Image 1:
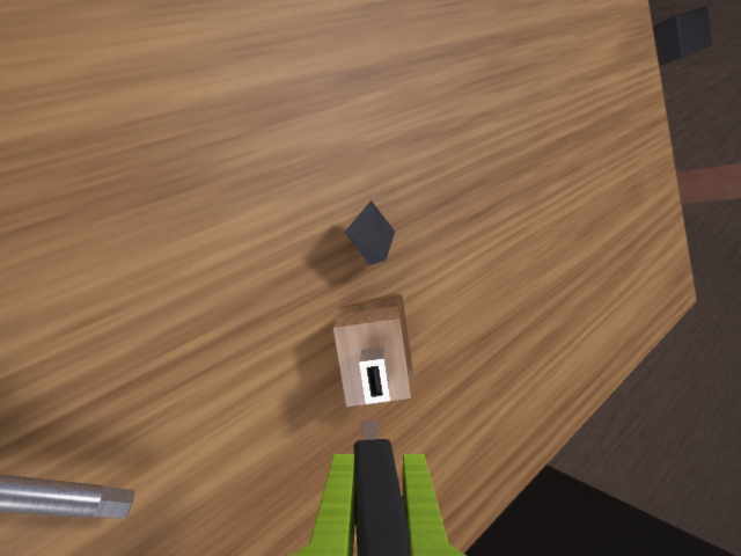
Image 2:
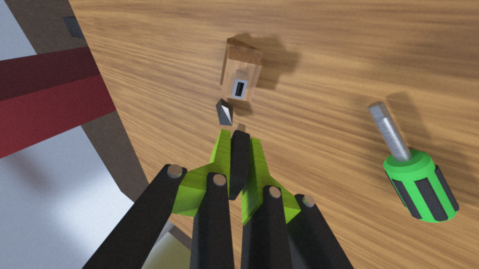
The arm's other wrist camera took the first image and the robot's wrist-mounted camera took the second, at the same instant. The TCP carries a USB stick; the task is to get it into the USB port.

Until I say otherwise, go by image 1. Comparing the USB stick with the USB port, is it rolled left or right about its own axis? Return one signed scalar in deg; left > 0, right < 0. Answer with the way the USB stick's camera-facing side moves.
-8
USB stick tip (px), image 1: [368, 438]
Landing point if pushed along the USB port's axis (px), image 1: [373, 376]
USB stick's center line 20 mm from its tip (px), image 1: [375, 493]
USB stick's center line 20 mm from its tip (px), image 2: [236, 152]
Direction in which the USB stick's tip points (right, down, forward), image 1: [-0.10, -0.27, 0.96]
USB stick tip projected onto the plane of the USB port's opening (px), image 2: [239, 91]
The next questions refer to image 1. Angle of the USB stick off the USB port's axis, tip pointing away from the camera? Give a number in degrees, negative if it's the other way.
-7
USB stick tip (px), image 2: [238, 131]
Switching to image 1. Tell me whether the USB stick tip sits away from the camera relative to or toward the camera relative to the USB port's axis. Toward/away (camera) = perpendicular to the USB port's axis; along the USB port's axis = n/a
Toward
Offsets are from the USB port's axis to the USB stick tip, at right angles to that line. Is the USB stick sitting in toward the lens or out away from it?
in
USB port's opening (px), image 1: [374, 381]
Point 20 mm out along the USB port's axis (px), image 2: [239, 104]
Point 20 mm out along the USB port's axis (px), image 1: [373, 404]
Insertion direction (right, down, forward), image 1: [0.02, -0.15, 0.99]
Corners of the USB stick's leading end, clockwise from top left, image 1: [360, 419], [376, 419], [376, 456], [360, 457]
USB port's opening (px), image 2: [239, 89]
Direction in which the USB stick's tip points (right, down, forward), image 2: [0.08, -0.58, 0.81]
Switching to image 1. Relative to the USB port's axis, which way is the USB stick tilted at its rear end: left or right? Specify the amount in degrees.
Right, 7°
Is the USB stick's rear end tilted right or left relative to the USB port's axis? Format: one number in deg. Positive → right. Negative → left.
7
